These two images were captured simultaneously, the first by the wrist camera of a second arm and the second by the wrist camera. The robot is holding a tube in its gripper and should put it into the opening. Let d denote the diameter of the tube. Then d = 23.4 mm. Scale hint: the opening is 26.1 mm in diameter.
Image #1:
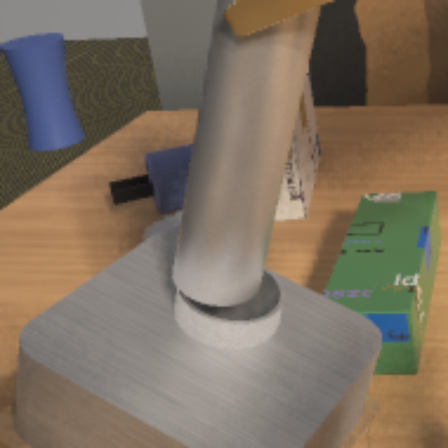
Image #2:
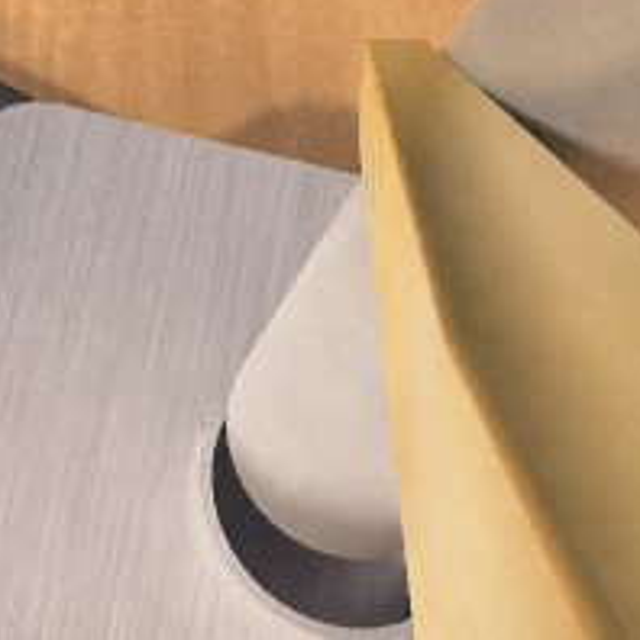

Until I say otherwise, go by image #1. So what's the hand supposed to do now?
Shift the tube 4.5 mm right and 1.3 mm to the near side. Then push it straight in.
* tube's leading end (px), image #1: [217, 278]
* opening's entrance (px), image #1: [232, 288]
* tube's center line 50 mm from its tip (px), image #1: [247, 116]
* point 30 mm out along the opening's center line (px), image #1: [250, 196]
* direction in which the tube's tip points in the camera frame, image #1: [-0.24, 0.85, 0.47]
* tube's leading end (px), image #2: [346, 434]
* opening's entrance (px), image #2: [345, 487]
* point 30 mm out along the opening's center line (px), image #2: [417, 406]
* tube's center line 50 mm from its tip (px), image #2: [485, 273]
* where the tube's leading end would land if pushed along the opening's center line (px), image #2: [343, 439]
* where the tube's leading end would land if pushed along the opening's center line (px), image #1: [216, 282]
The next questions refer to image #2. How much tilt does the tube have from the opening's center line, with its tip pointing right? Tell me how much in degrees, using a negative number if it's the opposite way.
-1
